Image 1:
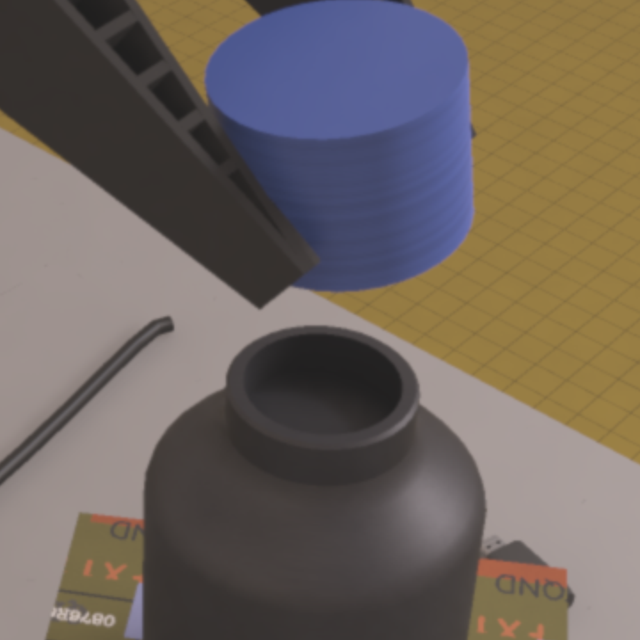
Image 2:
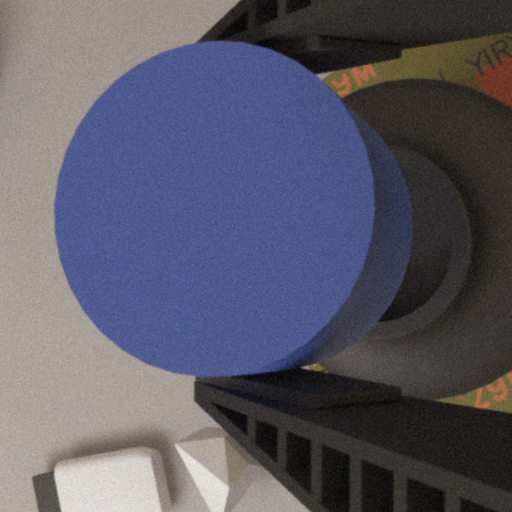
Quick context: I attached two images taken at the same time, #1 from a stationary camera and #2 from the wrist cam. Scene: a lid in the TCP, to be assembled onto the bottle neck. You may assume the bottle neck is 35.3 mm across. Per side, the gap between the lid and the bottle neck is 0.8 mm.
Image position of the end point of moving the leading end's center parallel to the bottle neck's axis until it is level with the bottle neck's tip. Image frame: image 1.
[332, 397]
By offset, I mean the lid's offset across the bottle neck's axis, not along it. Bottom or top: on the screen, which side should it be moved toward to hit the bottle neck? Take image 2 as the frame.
bottom
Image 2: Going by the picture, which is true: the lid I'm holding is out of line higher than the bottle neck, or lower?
higher
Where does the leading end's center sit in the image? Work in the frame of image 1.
[347, 216]
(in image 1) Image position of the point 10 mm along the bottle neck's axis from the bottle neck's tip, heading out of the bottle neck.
[326, 339]
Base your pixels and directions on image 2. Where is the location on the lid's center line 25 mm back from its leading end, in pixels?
[219, 210]
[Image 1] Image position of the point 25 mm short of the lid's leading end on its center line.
[337, 90]
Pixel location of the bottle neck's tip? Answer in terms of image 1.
[322, 382]
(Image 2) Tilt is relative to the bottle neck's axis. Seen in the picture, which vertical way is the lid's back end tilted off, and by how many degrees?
Up, 5.4°
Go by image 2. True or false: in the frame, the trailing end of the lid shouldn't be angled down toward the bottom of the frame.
False
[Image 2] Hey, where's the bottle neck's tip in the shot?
[372, 241]
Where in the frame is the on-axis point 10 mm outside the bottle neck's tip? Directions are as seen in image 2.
[356, 242]
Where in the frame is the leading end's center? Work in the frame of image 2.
[272, 228]
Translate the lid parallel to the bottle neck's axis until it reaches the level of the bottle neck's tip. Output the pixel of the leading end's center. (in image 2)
[352, 227]
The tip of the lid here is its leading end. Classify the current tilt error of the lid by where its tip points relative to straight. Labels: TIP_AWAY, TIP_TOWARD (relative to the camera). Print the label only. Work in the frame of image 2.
TIP_AWAY
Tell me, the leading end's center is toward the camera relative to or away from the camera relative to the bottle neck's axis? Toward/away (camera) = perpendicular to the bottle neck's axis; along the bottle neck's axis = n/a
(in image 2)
Away
